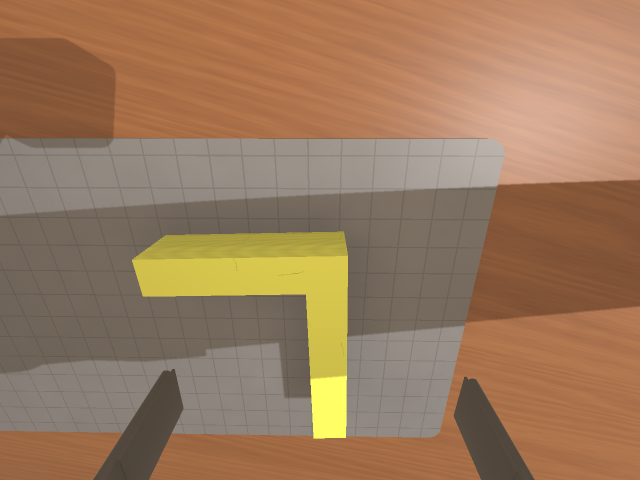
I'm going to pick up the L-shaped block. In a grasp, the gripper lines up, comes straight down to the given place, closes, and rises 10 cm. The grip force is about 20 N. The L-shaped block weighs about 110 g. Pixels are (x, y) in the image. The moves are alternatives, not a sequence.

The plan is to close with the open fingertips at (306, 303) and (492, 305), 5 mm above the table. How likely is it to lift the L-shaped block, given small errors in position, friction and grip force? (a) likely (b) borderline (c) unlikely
b

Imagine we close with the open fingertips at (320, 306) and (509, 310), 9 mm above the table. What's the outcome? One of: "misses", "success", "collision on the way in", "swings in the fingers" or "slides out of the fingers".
collision on the way in

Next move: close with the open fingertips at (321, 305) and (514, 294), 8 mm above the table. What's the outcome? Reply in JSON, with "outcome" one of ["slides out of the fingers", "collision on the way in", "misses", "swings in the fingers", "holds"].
{"outcome": "collision on the way in"}
